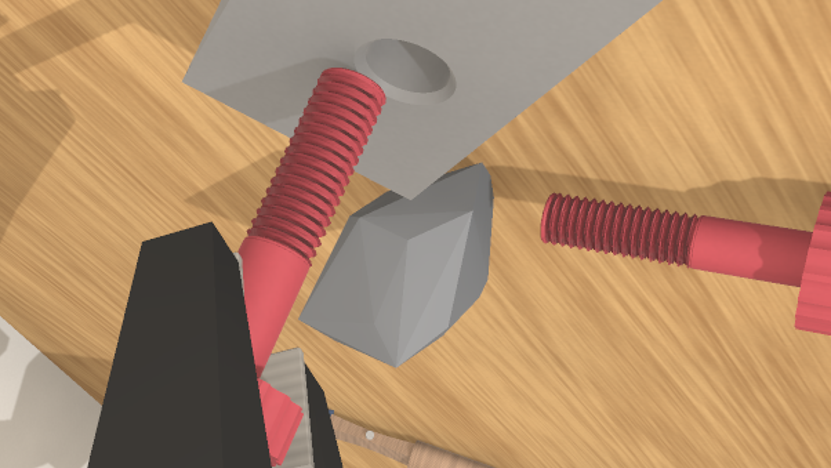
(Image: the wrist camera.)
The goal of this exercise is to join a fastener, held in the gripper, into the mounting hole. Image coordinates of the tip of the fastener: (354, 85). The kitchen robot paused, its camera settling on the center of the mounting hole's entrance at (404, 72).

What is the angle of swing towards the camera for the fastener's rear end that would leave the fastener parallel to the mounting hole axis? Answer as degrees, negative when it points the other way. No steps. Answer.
8
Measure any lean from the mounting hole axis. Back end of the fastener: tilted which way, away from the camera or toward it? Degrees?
Away from the camera, 8°
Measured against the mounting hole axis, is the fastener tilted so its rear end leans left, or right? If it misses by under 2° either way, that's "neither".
neither
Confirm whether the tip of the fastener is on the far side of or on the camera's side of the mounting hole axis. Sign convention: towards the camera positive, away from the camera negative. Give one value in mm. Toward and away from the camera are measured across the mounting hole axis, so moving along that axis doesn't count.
-3
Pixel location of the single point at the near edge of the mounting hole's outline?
(415, 49)
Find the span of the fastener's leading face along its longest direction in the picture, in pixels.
69 px
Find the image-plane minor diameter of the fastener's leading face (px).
29 px
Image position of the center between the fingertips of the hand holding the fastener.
(240, 311)
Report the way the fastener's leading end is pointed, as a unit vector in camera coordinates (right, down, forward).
[0.43, -0.89, 0.18]
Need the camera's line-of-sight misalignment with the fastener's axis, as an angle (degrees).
66°
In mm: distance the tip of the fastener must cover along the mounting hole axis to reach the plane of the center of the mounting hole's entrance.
2 mm
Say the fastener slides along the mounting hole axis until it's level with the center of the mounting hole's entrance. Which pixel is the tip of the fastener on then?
(359, 72)
